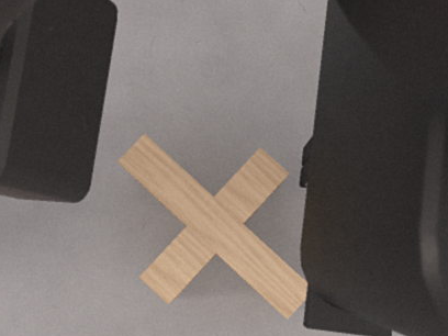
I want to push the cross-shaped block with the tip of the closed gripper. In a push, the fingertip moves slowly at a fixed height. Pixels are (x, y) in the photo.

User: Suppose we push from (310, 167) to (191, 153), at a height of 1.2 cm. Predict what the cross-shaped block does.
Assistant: It slides, and turns counterclockwise by about 45° (seen from above).
